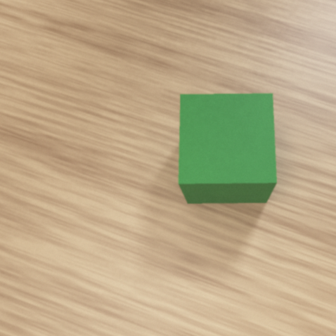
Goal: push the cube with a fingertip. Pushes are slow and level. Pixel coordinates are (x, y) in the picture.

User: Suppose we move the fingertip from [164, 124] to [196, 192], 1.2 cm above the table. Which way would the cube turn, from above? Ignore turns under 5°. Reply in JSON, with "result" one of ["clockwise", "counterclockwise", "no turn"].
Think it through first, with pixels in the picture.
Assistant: In the picture, it goes mostly down.
The center of mass is at [226, 152]. Projected to the push's height, it's at [226, 158].
The push's line passes left of the center of mass.
Pushing down, left of the center of mass, turns it counterclockwise.
Answer: {"result": "counterclockwise"}
